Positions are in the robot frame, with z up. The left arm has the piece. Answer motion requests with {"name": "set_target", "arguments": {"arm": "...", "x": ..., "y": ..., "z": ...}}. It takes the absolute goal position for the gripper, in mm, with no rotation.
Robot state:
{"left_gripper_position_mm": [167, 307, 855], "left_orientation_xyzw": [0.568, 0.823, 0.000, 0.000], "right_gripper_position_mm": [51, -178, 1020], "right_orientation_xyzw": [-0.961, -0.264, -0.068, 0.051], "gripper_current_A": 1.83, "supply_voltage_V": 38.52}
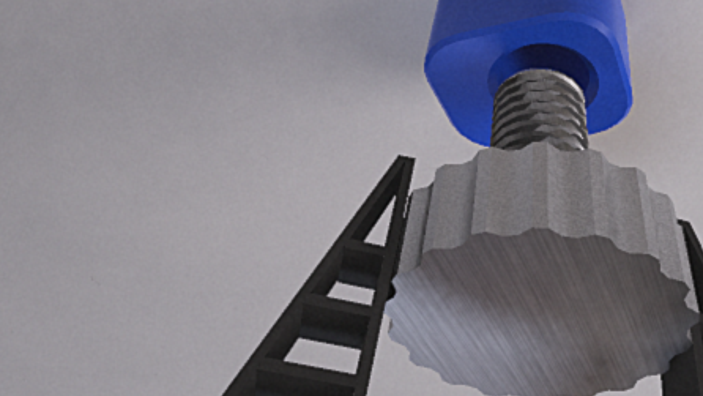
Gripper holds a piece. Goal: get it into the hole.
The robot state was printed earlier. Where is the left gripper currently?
[167, 307, 855]

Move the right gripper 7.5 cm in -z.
{"name": "set_target", "arguments": {"arm": "right", "x": 51, "y": -178, "z": 945}}
